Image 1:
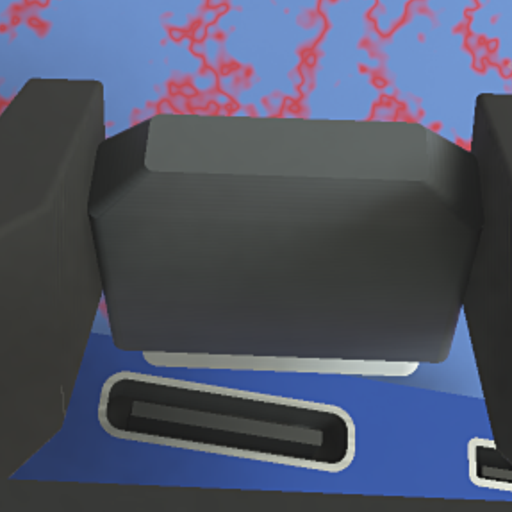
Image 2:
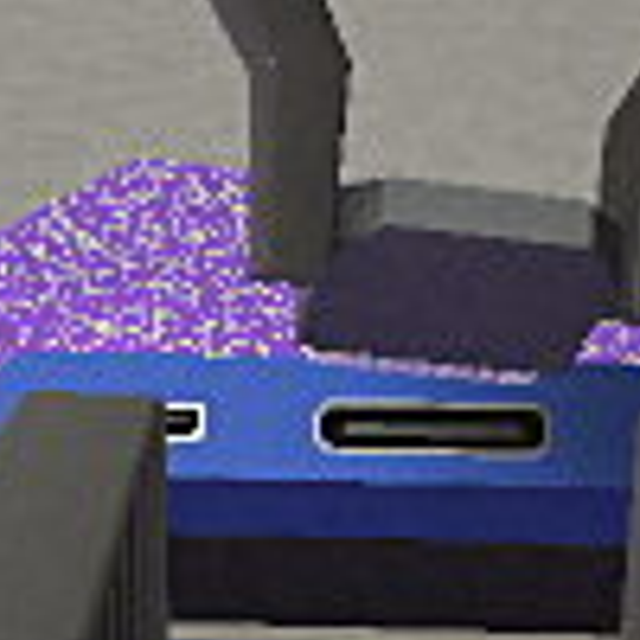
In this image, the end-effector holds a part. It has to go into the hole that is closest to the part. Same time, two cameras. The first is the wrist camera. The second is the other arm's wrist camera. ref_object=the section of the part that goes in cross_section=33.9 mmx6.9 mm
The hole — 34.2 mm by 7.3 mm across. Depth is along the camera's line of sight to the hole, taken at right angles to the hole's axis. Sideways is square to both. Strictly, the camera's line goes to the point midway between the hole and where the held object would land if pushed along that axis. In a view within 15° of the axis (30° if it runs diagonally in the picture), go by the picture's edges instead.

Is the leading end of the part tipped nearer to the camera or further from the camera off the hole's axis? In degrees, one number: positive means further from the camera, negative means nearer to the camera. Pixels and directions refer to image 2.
4

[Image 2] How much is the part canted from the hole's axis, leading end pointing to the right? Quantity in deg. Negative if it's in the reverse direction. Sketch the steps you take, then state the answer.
Leading end at [421, 353]
30 mm back along its center line: [471, 249]
If it were straight, that would be at [420, 232]
The difference has a component of 50.3 px to the right
At about 7.63 px/mm, that's 50.3 / 7.63 = 6.6 mm
Its rear end leans asin(6.6 / 30) = 13° that way, so its leading end points to the left
Answer: -13

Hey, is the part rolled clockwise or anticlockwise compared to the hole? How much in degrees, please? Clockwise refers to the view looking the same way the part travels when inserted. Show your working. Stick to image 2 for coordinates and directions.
Across its leading end, its midline runs from [305, 340] to [536, 366]
Matched to the hole, that would run from [305, 337] to [536, 369]
So it's rolled about 2° anticlockwise
Answer: Anticlockwise, 2°

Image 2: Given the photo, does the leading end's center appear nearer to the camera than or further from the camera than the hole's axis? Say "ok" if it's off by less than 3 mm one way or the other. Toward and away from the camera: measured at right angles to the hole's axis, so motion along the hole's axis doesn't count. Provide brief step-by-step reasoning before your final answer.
Image 2: leading end at [421, 353], hole at [432, 428]
Image 1: leading end at [280, 346], hole at [229, 421]
Let g be the gap along the axis, d the offset away from image 2's camera, and s the offset to the right in image 2
s ≈ -1.6 mm
In image 2 it looks 10.7 mm out along the axis: 0.5 g + 0.87 d = 10.7
In image 1 it looks 10.8 mm out along the axis: 0.39 g - 0.84 d - 0.39 s = 10.8
Solving: g = 23.5 mm, d = -1.2 mm
Answer: ok
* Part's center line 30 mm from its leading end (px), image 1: [285, 204]
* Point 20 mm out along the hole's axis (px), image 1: [260, 365]
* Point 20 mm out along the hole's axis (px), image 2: [432, 359]
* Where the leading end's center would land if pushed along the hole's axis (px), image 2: [422, 435]
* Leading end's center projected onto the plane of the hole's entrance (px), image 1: [240, 413]

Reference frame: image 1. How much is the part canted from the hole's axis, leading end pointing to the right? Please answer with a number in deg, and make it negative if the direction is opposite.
13

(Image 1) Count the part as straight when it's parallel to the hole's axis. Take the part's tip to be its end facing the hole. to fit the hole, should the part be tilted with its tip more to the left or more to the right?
left
